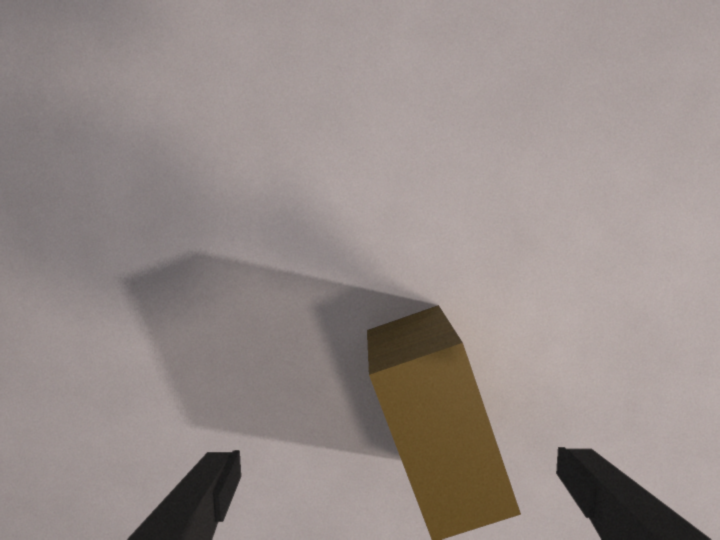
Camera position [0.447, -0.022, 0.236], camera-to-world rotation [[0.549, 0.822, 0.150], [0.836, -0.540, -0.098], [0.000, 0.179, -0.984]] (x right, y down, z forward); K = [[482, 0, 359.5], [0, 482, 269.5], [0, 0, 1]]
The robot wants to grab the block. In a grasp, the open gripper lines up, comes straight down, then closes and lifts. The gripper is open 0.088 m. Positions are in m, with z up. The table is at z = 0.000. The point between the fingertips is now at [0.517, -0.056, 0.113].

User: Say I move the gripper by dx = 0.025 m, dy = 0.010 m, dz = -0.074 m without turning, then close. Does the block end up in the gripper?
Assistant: Yes
